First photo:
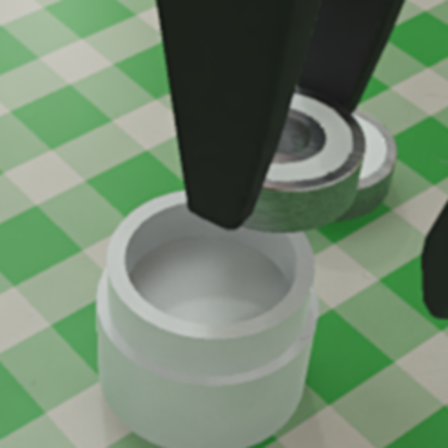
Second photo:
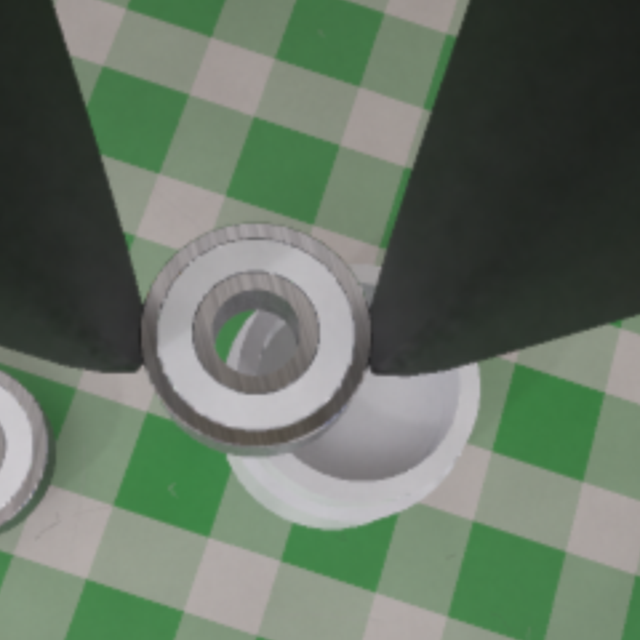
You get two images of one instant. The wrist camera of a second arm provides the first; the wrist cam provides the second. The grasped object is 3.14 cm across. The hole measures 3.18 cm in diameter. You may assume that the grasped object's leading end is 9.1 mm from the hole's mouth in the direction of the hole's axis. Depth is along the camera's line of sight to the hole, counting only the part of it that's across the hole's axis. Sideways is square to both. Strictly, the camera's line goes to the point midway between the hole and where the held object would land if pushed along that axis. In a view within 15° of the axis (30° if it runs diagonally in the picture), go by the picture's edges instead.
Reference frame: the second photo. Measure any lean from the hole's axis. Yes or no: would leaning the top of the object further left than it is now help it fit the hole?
no
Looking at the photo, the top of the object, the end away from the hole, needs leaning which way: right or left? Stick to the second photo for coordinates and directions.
right
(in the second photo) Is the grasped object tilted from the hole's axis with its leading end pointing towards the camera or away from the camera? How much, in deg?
2° away
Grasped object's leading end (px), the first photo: (271, 176)
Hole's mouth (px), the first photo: (210, 259)
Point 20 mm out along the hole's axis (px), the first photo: (217, 177)
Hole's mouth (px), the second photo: (359, 380)
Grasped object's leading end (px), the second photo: (255, 349)
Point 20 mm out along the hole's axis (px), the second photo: (386, 346)
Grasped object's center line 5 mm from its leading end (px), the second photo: (256, 340)
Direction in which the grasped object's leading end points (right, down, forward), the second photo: [-0.01, 0.19, 0.98]
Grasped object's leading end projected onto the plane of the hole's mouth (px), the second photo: (252, 365)
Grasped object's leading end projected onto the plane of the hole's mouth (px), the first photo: (266, 212)
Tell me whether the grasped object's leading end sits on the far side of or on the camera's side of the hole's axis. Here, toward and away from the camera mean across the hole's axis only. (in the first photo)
Far side
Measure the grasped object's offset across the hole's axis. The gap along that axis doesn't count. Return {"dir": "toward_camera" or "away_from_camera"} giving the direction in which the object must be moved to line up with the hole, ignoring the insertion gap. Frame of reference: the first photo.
{"dir": "toward_camera"}
